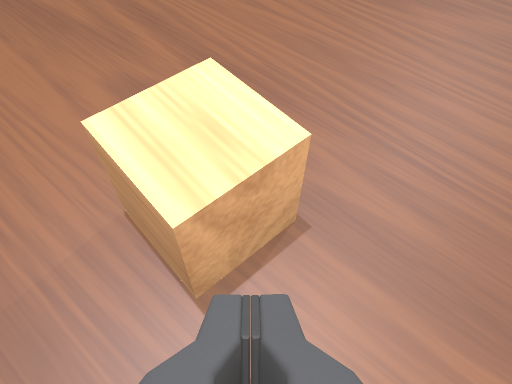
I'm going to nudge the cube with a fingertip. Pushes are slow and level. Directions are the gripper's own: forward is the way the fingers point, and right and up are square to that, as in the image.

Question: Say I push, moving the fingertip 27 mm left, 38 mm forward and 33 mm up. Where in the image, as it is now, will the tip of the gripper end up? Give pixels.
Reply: (172, 179)

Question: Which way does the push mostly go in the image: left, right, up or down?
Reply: up

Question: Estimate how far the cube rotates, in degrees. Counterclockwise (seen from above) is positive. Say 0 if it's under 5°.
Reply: -26
